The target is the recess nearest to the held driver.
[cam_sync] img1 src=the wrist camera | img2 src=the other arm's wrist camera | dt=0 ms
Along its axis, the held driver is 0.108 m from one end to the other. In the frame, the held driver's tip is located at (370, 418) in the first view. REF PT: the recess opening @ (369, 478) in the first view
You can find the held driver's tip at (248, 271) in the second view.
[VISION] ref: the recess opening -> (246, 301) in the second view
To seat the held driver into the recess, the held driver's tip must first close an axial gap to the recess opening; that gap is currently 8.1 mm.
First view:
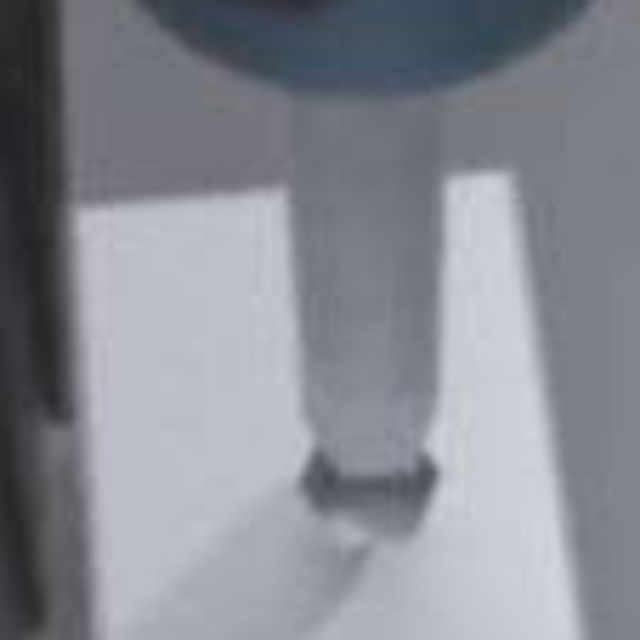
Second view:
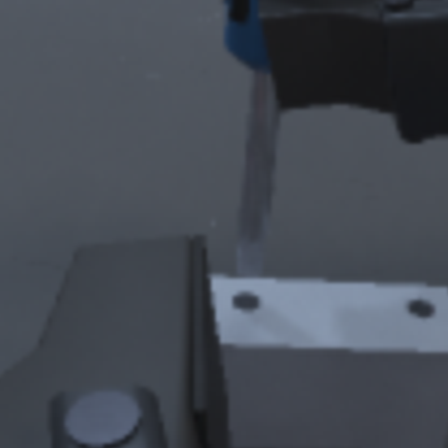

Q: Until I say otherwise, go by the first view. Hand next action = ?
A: It's lined up and straight, so slide it straight in.
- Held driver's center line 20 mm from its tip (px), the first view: (367, 245)
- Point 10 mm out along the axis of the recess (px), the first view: (367, 403)
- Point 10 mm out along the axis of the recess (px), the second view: (249, 264)
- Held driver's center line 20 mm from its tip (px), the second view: (257, 191)
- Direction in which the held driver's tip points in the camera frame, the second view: [-0.07, 0.81, 0.58]
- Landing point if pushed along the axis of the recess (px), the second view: (246, 301)
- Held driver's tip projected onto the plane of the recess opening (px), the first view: (371, 477)
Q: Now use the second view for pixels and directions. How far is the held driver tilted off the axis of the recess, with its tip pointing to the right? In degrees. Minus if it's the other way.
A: 0
